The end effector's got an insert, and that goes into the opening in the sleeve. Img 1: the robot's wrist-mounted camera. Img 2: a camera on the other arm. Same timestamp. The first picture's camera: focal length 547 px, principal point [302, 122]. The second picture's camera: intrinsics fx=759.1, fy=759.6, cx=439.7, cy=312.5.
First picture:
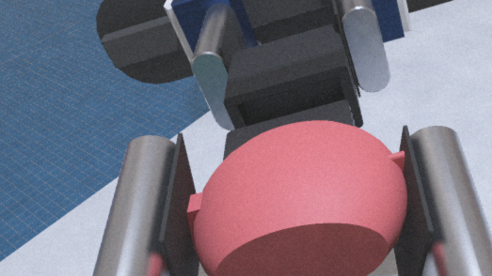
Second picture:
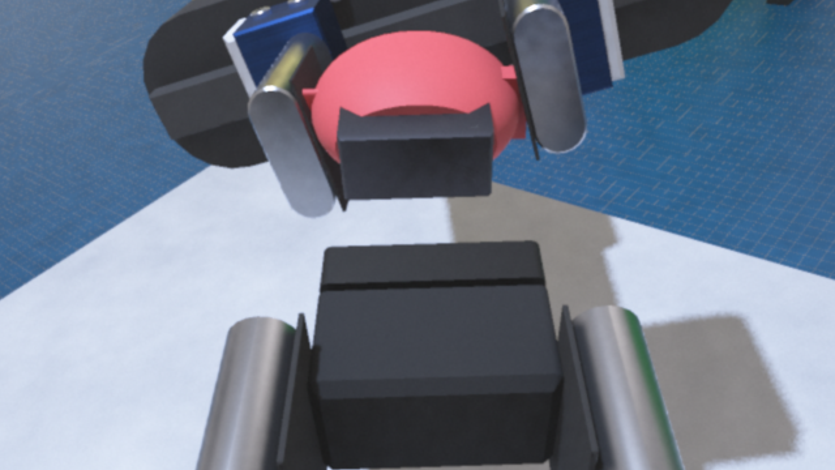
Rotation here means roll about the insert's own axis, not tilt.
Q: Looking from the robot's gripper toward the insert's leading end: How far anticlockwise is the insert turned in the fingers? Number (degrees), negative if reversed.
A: 16
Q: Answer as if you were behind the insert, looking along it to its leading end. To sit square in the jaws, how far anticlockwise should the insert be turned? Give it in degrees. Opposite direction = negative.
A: -16
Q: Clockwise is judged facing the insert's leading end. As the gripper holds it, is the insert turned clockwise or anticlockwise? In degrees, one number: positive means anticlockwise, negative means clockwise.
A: -16
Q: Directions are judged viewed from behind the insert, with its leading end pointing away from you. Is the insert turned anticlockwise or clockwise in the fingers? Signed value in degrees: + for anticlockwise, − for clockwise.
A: 16
